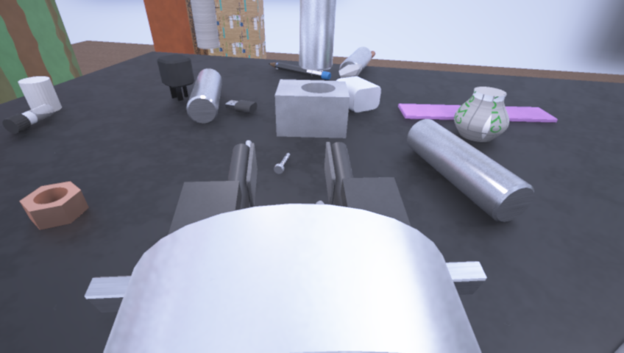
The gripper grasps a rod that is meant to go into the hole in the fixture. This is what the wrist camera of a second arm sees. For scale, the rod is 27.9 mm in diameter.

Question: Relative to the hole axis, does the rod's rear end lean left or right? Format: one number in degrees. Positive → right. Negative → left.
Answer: 0.5
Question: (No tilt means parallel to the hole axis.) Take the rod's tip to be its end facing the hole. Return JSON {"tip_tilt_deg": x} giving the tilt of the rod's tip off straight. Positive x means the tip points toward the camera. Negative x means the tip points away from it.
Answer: {"tip_tilt_deg": 2.9}
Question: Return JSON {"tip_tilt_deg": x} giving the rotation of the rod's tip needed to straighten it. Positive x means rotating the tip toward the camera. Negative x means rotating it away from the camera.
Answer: {"tip_tilt_deg": -2.9}
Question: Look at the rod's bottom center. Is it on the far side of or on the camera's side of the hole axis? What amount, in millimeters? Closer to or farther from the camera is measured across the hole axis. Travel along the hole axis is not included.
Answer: Unclear from this view: somewhere between 17 mm to the camera's side and 5 mm to the camera's side. A closer look or another angle would help.
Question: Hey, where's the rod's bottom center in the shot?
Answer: [315, 67]
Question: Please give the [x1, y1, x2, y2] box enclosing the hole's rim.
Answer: [301, 82, 335, 93]
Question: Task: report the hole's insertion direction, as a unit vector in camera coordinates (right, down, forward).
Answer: [-0.02, 0.84, 0.54]
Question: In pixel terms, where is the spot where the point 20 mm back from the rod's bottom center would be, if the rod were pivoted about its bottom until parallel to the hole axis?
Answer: [316, 42]
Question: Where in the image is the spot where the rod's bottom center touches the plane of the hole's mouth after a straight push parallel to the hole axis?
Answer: [315, 90]
